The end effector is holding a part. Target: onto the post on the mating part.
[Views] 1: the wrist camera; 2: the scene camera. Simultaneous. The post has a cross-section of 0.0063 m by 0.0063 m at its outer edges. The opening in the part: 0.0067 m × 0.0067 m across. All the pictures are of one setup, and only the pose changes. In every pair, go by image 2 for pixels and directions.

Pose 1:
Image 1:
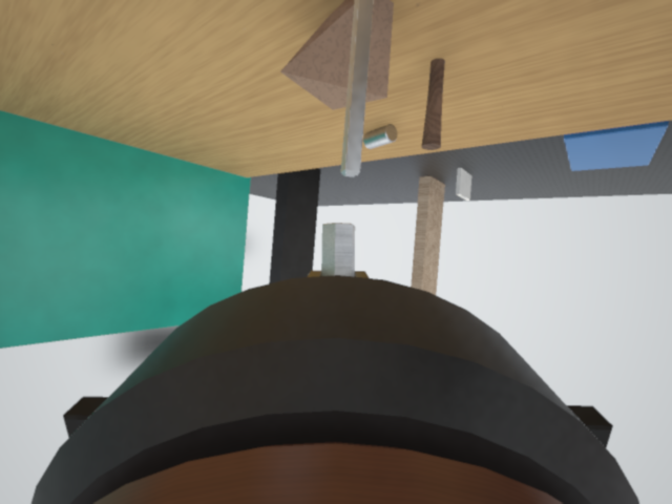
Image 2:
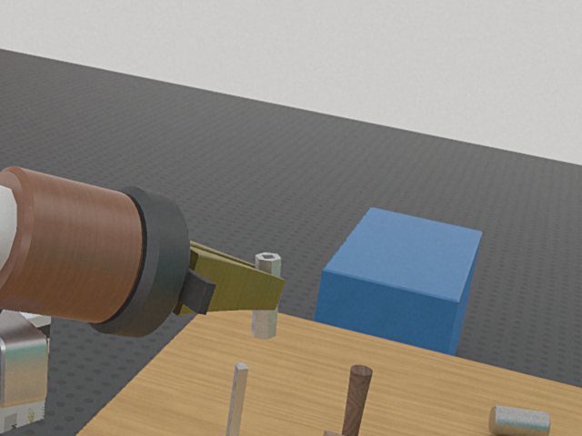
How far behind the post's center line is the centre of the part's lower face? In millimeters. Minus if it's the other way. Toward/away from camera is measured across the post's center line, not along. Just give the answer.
4

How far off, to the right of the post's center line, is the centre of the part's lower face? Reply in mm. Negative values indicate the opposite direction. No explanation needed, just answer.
10

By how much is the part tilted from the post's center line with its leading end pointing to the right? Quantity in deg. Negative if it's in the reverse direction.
4

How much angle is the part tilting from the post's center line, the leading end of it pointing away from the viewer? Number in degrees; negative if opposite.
-1

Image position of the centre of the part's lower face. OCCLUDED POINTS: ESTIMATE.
(263, 334)

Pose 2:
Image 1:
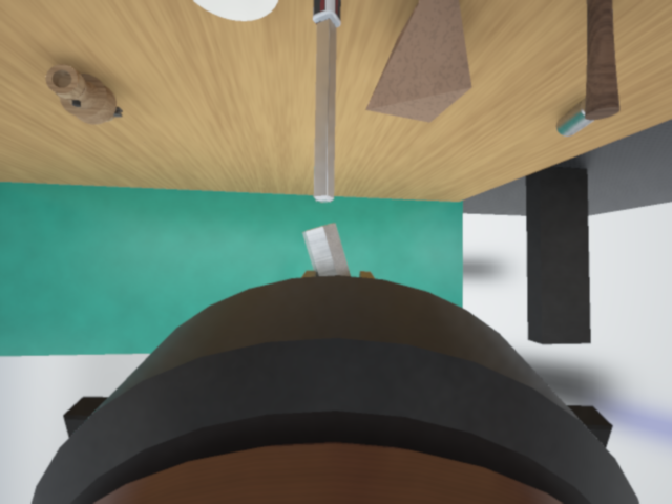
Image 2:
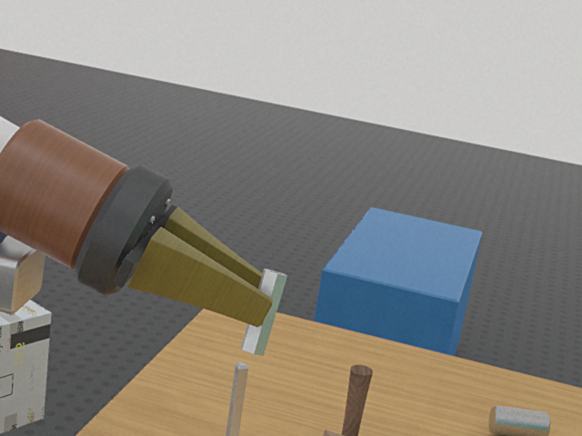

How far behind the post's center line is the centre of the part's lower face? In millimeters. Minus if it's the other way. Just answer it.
-3

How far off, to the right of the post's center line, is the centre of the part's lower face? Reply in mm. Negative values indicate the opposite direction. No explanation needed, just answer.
5

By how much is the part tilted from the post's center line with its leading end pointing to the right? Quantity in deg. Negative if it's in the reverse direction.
-8

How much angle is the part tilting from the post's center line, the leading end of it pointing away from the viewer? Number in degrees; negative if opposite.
-16

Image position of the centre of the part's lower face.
(252, 351)

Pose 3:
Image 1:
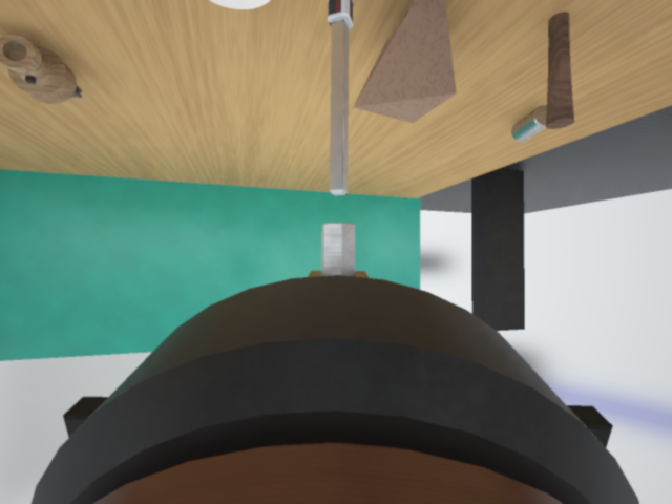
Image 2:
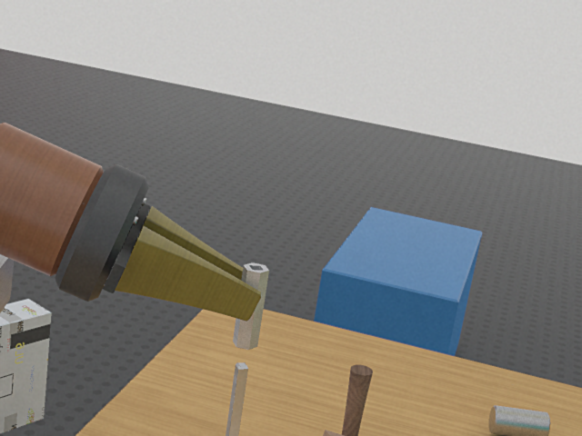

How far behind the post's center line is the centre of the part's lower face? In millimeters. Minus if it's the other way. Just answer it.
0

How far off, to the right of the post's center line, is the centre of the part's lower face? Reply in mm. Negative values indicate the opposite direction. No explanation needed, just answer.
0

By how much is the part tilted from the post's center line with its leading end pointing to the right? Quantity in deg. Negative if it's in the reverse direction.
0

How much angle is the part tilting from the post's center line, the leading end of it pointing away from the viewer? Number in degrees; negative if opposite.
0

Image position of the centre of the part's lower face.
(245, 344)

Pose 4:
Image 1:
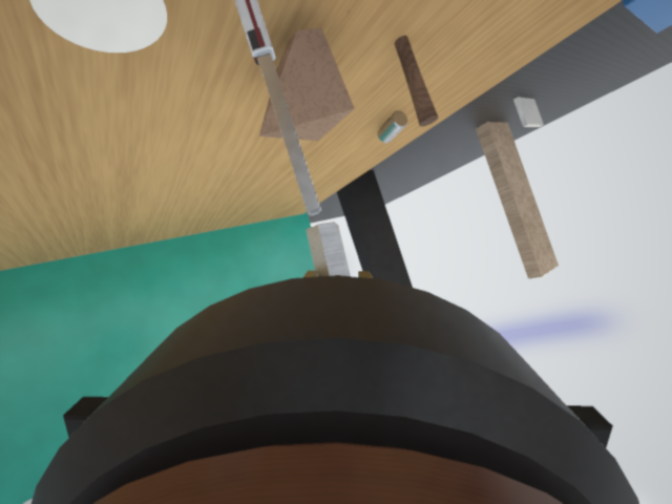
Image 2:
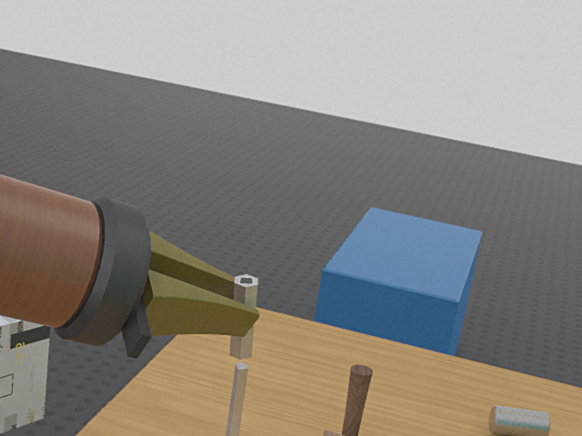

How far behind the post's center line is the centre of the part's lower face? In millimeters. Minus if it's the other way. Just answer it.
1

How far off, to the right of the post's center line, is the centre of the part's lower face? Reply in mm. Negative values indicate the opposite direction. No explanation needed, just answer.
-2

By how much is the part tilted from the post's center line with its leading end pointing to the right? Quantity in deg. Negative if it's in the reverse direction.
3

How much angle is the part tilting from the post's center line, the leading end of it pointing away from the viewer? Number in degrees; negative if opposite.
7

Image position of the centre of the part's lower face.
(240, 353)

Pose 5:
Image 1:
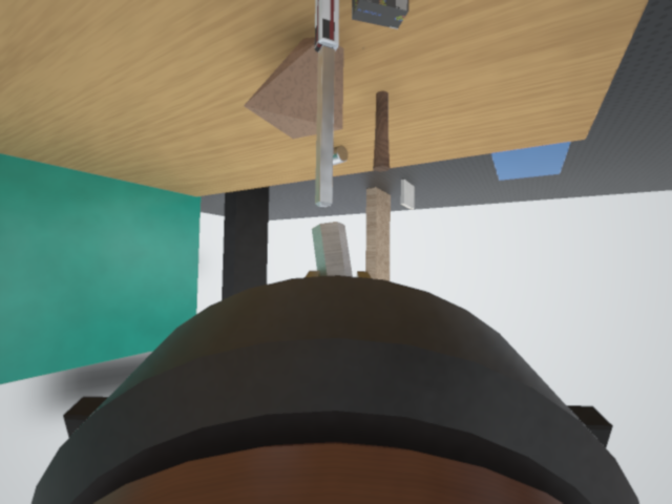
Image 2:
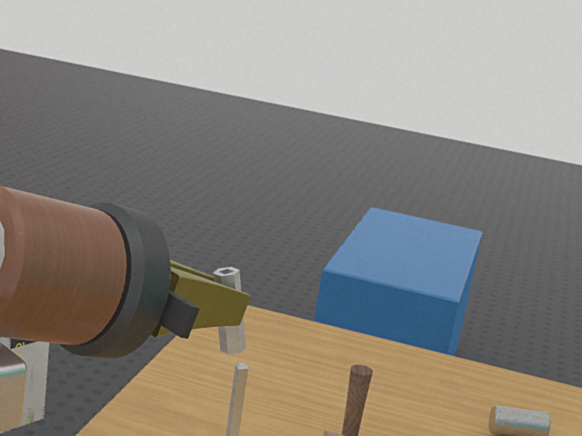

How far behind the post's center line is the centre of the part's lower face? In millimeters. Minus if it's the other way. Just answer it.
-3

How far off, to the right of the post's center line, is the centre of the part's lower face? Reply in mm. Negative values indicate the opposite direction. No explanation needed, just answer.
-6

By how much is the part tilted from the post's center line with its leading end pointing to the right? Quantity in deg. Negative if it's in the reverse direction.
12

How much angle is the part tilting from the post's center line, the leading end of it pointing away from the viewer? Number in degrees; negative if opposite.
-1

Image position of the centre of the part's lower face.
(233, 349)
